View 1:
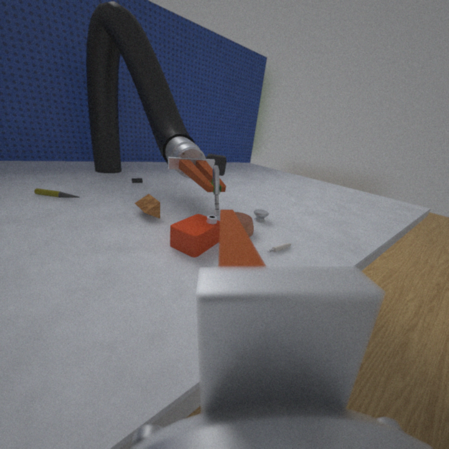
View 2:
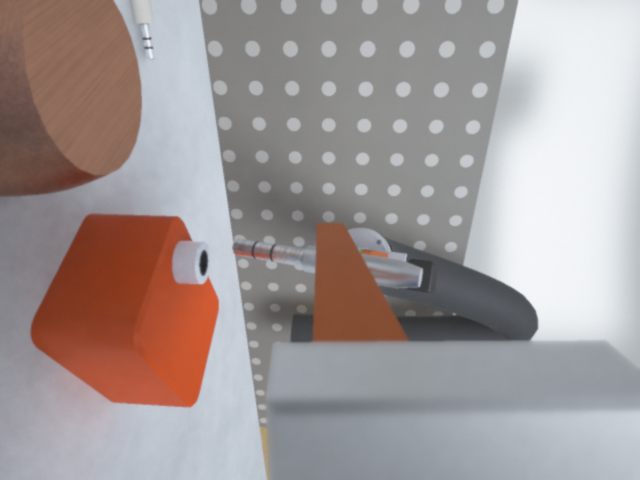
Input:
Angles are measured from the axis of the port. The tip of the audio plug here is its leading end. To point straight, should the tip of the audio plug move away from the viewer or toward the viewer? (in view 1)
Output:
away

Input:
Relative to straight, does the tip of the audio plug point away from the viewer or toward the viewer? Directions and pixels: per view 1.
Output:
toward

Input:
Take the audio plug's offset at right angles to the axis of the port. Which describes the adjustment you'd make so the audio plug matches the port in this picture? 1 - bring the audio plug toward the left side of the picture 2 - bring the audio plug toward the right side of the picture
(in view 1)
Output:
1

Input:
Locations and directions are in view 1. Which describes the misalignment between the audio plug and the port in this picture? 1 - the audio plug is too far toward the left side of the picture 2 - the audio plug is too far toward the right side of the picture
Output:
2

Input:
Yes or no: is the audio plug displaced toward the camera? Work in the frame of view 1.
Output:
Yes

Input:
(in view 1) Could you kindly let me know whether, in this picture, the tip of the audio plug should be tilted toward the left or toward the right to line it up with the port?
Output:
The tip should be tilted toward the left.
